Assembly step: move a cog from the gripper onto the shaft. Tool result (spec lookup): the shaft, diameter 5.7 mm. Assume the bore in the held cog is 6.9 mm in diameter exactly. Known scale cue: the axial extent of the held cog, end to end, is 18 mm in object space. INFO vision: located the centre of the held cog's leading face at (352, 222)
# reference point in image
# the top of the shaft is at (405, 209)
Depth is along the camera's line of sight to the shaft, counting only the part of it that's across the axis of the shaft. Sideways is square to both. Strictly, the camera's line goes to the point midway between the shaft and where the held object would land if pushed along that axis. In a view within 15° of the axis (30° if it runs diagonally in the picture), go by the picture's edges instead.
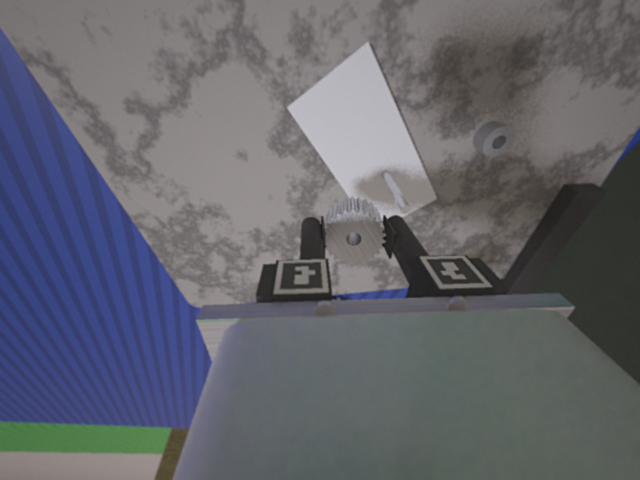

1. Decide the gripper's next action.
Swing the cog's tail end 2° to the right and 13° away from the viewer, pivoting on its leading end. Move the cog 27.9 mm to the right and 14.9 mm away from the viewer. Then slide it straight on.

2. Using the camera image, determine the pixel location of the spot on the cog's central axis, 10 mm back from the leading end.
(353, 231)

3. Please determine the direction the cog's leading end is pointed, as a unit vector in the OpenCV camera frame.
[0.09, -0.47, 0.88]

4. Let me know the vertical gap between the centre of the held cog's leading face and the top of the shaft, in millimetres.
12.4

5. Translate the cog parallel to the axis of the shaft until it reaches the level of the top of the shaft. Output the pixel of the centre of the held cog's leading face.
(349, 209)
